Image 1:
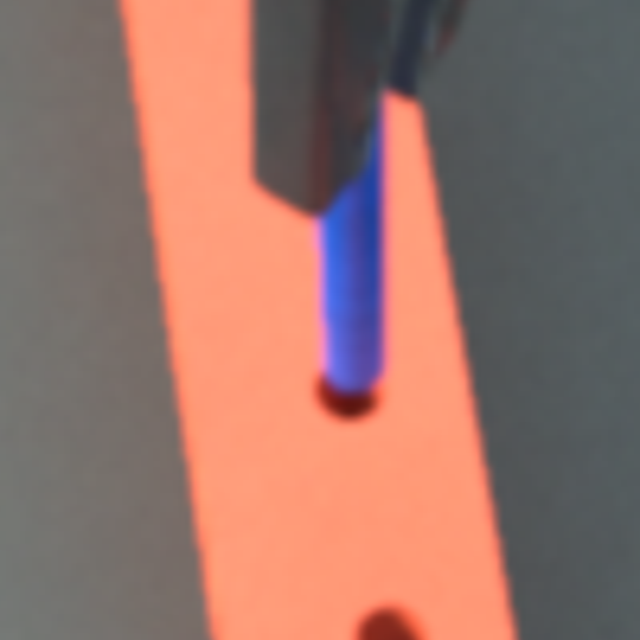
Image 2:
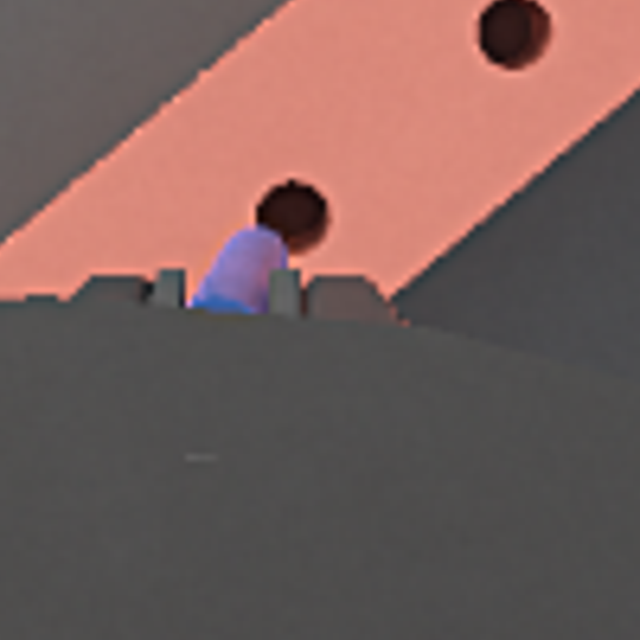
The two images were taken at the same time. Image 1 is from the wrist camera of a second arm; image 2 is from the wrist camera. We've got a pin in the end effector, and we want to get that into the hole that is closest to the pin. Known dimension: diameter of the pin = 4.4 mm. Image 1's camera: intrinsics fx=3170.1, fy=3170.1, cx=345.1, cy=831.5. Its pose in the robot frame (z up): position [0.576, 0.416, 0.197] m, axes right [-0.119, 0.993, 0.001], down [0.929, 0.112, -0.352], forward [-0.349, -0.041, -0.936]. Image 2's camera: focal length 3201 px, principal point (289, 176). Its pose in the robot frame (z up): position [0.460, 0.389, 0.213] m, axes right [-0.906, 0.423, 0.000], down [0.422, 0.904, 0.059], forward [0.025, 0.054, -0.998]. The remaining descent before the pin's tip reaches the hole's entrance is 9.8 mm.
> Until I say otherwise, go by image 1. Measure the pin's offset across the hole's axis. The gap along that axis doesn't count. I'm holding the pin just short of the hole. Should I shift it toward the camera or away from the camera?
I should shift it away from the camera.

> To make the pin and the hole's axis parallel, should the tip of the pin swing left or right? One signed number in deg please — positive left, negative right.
1

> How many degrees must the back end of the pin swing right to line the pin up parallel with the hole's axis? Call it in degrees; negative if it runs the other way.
1
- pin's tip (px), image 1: (355, 362)
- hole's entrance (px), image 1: (349, 390)
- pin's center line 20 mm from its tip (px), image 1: (352, 214)
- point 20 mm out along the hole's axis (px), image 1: (350, 244)
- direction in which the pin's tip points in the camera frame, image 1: [0.01, 0.33, 0.94]
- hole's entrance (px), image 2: (293, 218)
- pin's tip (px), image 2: (254, 260)
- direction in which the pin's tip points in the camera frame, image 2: [0.03, -0.06, 1.00]
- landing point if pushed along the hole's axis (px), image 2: (256, 247)
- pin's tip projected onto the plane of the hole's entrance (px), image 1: (355, 429)

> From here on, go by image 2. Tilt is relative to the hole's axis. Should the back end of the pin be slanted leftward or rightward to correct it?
It should be slanted rightward.

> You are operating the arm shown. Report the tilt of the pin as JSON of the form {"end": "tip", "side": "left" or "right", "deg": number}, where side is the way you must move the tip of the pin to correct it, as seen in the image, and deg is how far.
{"end": "tip", "side": "left", "deg": 2}
